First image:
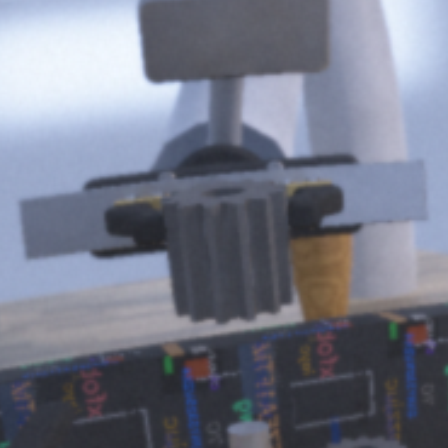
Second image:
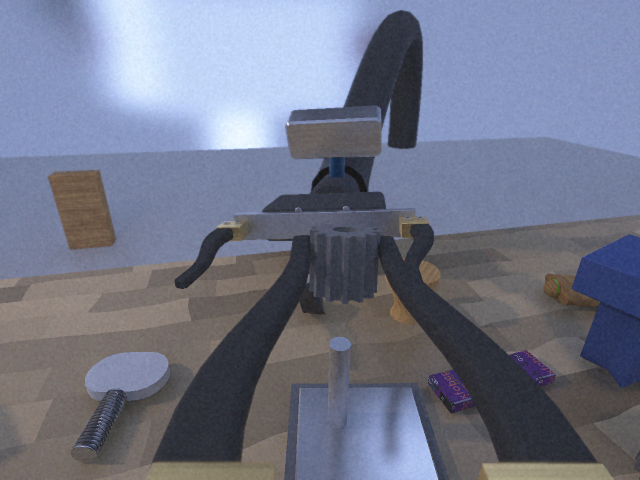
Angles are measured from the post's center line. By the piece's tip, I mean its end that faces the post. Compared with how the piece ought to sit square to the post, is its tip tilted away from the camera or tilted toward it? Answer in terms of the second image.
Toward it

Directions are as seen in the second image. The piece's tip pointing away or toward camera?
toward

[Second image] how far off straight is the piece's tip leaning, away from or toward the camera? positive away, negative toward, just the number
-10°

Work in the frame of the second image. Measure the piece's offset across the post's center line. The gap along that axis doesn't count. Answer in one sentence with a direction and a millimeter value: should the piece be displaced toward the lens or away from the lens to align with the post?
It should be displaced 1.5 mm away from the lens.
